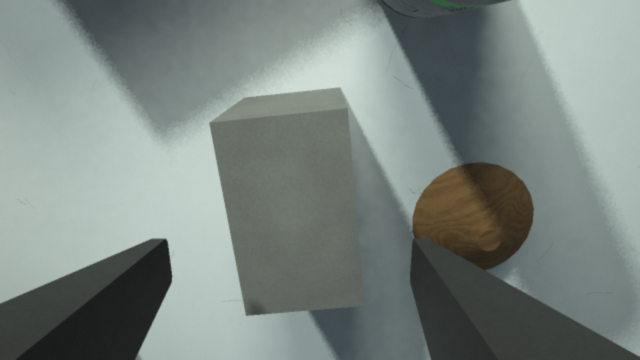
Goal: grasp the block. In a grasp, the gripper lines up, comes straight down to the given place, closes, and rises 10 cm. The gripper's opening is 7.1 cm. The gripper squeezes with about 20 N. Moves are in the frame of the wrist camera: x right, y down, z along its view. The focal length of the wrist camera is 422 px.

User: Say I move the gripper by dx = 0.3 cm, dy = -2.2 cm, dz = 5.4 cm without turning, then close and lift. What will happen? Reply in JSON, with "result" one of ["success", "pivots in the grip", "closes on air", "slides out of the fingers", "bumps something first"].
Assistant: {"result": "success"}

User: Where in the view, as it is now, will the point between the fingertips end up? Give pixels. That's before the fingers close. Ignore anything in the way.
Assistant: (307, 182)

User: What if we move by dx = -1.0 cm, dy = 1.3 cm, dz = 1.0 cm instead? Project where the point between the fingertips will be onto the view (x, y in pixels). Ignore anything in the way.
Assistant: (260, 295)

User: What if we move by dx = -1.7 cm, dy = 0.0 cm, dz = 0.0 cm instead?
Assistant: (233, 259)

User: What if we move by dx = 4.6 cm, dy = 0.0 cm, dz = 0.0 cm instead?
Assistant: (448, 259)
